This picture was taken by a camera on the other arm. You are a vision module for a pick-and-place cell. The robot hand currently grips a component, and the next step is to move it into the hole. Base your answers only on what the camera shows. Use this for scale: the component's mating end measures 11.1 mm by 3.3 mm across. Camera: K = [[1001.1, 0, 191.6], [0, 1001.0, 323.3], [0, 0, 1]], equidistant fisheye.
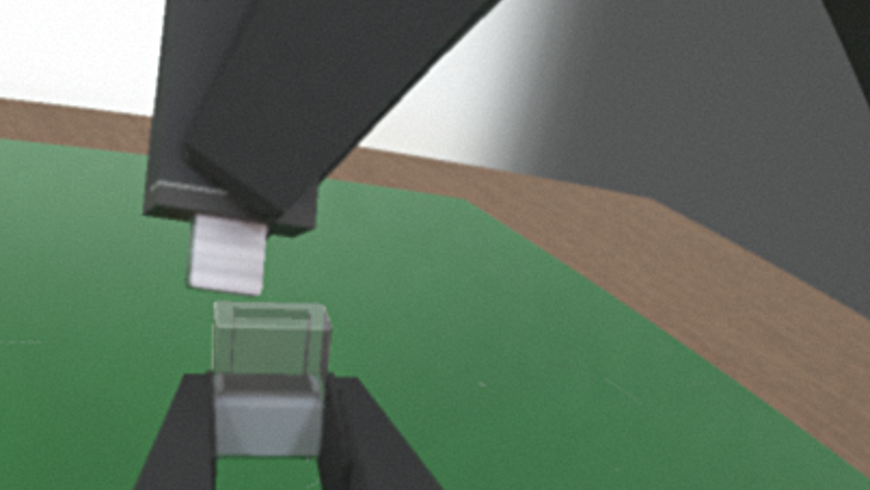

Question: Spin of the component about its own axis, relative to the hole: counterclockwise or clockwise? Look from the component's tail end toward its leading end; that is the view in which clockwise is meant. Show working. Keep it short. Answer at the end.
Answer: Across its leading end, its midline runs from (189, 287) to (255, 295)
Matched to the hole, that would run from (187, 288) to (257, 294)
So it's rolled about 14° counterclockwise
=> counterclockwise

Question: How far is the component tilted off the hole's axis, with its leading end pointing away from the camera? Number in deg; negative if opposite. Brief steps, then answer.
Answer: If it were straight, the component would be seen about 68° from end-on
It's seen about 98° from end-on
Its tail end leans 98 - 68 = 30° farther from the camera, so its leading end points closer to the camera
=> -30

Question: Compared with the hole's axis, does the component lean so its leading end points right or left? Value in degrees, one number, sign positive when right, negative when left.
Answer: -1

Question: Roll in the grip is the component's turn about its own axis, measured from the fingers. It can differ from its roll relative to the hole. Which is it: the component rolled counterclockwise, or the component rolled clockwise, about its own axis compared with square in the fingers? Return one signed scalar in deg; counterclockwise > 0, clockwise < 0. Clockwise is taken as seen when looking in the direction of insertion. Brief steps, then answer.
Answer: Across its leading end, its midline runs from (189, 287) to (255, 295)
Square in the fingers, that would run from (187, 288) to (257, 294)
So it's rolled about 14° counterclockwise
=> 14

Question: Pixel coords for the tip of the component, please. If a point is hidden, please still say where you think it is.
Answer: (222, 291)

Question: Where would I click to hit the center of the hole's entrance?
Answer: (272, 313)

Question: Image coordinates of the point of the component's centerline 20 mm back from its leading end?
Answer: (233, 163)

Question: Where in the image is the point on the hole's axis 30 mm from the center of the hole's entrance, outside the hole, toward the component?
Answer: (284, 120)

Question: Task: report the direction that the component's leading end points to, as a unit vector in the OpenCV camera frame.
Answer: [-0.09, 0.99, -0.11]

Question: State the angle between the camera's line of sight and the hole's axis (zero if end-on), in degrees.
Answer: 67

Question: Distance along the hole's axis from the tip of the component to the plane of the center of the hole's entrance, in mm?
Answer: 3.6 mm

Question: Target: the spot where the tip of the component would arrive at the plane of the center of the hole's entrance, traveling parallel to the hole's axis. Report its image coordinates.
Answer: (221, 313)

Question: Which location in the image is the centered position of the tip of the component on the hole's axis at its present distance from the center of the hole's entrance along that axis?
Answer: (273, 291)
